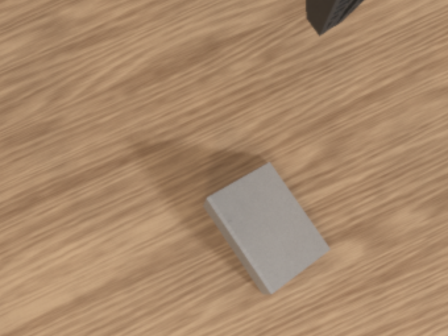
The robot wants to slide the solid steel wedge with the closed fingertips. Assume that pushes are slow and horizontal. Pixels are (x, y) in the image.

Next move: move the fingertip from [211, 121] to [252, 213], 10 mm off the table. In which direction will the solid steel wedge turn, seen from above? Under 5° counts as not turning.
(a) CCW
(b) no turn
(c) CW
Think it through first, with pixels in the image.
In the image, it goes mostly down.
The center of mass is at [259, 231].
The push's line passes through the center of mass.
Pushing down, through the center of mass, slides it with almost no turn.
Answer: b
